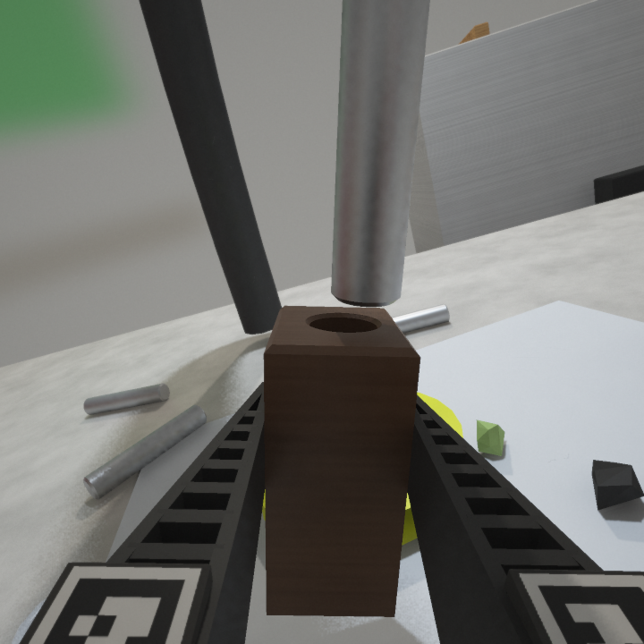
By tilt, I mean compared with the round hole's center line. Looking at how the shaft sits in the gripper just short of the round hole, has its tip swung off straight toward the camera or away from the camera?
Its tip has swung 4° away from the camera.

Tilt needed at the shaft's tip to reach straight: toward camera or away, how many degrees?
Toward, 4°

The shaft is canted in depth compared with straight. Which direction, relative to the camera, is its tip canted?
Away from the camera

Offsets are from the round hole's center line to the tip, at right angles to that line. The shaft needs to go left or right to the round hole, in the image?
Left

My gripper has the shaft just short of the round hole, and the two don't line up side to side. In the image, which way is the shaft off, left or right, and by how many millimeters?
Right, 5.3 mm

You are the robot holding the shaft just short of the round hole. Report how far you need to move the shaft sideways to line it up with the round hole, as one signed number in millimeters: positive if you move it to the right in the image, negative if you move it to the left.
-5.3 mm
